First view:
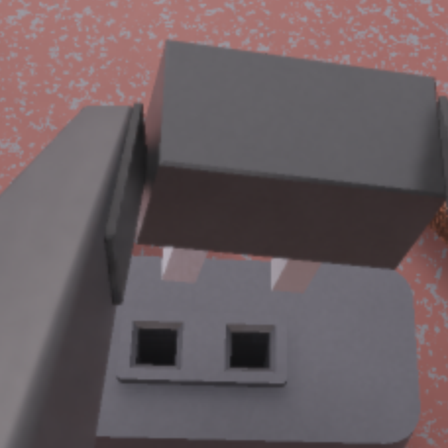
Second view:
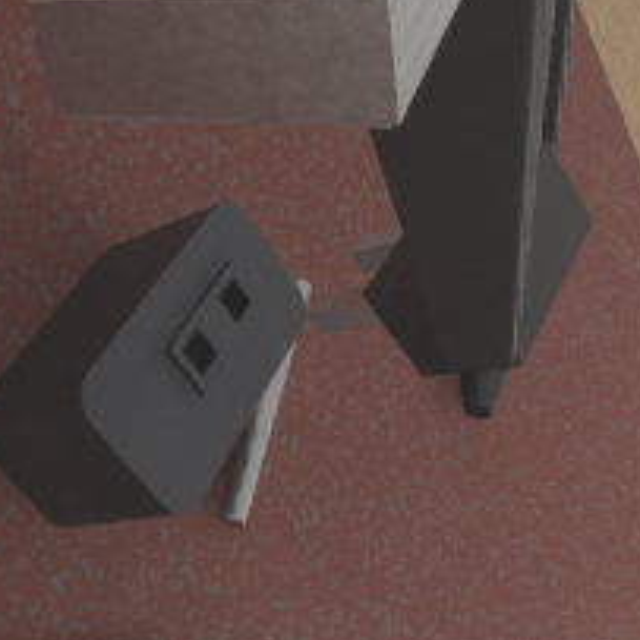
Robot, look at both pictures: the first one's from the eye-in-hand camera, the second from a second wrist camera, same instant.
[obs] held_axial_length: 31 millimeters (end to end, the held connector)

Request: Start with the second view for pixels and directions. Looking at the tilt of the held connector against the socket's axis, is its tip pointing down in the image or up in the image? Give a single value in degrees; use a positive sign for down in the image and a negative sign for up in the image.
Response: -4

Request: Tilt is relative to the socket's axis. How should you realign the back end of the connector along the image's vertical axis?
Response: Tilt it up

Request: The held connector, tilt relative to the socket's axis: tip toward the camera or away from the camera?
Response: away

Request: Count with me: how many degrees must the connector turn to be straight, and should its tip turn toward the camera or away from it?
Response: 8 degrees, toward the camera.

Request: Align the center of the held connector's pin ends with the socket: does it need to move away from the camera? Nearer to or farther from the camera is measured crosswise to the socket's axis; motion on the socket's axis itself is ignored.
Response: yes

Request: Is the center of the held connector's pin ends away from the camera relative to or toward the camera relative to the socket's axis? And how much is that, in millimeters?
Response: toward, 4 mm

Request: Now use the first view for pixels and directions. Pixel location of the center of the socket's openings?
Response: (203, 346)

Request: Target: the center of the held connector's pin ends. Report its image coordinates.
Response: (233, 271)

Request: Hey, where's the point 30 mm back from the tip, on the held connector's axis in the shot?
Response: (304, 122)

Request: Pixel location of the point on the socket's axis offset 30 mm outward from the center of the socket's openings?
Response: (210, 234)

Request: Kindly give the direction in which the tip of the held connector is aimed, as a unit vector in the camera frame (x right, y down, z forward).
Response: [-0.25, 0.52, 0.81]

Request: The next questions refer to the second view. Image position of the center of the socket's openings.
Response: (221, 324)

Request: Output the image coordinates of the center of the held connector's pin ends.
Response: (341, 283)

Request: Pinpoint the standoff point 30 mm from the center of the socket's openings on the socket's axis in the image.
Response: (381, 277)

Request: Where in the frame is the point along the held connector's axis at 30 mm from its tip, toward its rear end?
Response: (529, 247)

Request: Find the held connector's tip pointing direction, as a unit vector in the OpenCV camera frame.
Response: [-0.77, 0.17, 0.61]

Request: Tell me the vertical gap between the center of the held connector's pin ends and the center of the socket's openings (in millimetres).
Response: 26 mm

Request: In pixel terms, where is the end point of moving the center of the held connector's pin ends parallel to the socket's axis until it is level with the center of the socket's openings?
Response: (204, 324)

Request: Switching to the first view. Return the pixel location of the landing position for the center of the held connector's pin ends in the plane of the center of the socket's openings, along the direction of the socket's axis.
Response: (224, 364)

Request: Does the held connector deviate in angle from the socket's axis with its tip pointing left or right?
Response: left

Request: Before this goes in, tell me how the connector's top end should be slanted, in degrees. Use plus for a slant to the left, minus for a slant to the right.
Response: +9°

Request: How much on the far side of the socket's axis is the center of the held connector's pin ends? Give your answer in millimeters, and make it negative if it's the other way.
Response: -2

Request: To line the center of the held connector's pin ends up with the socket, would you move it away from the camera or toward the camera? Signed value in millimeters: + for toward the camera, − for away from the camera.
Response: -2
